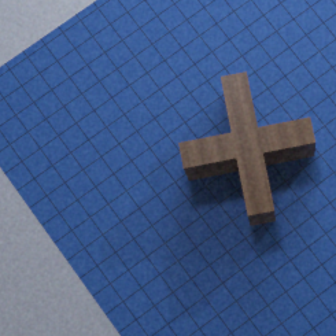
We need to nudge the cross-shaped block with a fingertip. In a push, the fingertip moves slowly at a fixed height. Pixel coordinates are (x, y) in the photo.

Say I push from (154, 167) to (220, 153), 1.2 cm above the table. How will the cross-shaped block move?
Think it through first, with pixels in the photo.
In the photo, it goes mostly right.
The center of mass is at (248, 149).
The push's line passes through the center of mass.
Pushing right, through the center of mass, slides it with almost no turn.
Answer: It slides along with almost no turn.
